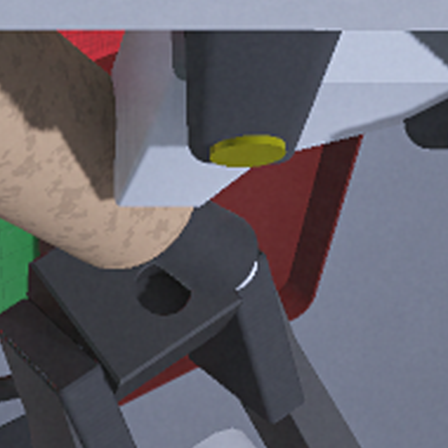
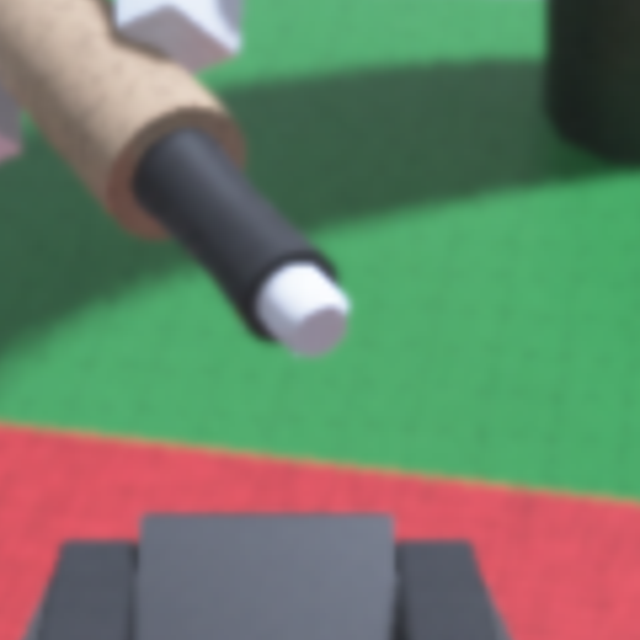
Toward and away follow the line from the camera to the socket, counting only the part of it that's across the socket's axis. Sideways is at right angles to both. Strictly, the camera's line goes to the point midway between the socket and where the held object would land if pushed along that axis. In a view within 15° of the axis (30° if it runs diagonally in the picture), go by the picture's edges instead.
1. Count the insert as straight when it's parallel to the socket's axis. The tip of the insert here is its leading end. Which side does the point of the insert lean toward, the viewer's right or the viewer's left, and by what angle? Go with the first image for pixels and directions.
The viewer's right, 27°
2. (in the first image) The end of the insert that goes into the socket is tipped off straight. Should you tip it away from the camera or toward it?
toward
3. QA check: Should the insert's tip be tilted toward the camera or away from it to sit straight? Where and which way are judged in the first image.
The tip should be tilted 20° toward the camera.
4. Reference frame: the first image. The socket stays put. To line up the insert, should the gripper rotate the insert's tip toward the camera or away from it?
Rotate the tip 20° toward the camera.
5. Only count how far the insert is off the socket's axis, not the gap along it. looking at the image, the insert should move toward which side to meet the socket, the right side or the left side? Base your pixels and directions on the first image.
the left side
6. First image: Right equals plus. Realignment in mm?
-6.7 mm
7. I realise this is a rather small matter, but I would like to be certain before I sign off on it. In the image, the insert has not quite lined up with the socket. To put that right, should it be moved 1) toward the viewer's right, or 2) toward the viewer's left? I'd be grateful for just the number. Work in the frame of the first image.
2
